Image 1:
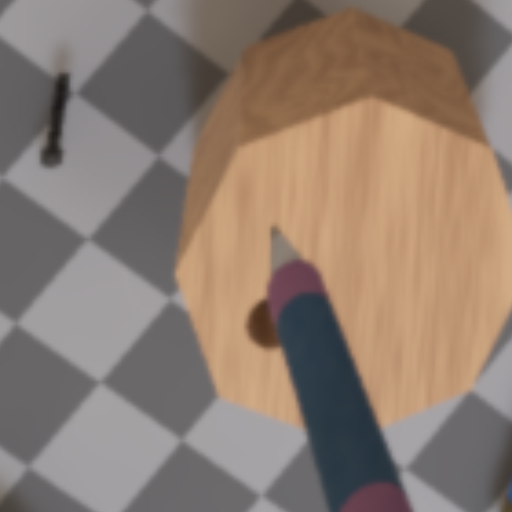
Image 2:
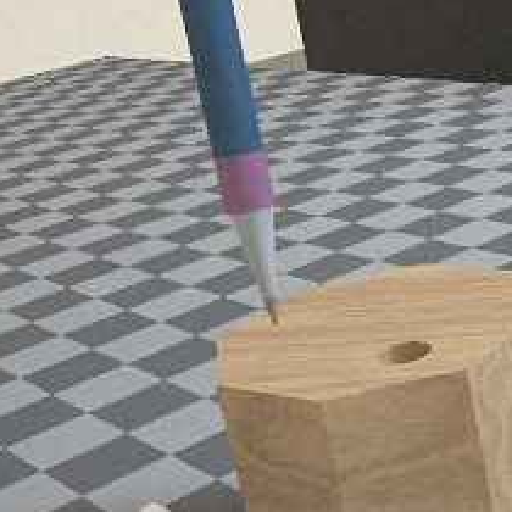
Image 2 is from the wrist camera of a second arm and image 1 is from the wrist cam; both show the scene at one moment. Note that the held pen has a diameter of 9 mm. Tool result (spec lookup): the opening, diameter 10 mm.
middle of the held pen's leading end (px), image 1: [274, 227]
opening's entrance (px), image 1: [273, 322]
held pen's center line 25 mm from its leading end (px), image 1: [298, 300]
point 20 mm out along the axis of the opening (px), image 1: [273, 394]
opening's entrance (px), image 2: [403, 352]
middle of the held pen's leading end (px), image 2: [275, 323]
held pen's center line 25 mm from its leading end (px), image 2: [246, 188]
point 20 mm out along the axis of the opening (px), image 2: [383, 249]
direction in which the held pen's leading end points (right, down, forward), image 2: [0.18, 0.97, 0.15]
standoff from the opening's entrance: 0.0081 m
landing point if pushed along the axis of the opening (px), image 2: [285, 364]
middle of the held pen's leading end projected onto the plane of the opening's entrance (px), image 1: [273, 204]
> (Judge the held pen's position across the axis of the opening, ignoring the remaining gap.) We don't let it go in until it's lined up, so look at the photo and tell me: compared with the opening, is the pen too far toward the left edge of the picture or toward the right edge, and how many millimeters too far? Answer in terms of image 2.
Toward the left edge, 21.2 mm
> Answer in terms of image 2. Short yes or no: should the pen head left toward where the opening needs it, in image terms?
No
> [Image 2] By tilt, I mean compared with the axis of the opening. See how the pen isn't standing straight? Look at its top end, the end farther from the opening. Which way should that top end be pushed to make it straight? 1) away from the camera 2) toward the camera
2
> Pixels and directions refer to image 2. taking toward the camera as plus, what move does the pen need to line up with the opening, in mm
+7.1 mm
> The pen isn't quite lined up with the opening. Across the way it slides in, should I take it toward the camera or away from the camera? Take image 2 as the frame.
toward
